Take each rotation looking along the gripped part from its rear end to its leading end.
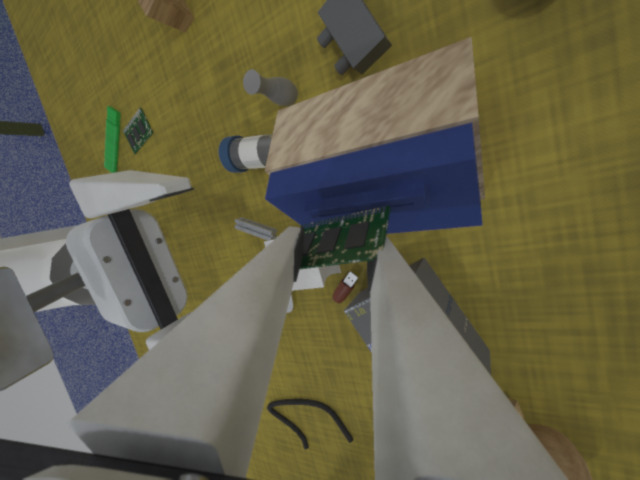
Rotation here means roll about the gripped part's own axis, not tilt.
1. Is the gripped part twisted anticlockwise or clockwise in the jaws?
Anticlockwise
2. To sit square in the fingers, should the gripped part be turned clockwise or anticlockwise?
Clockwise
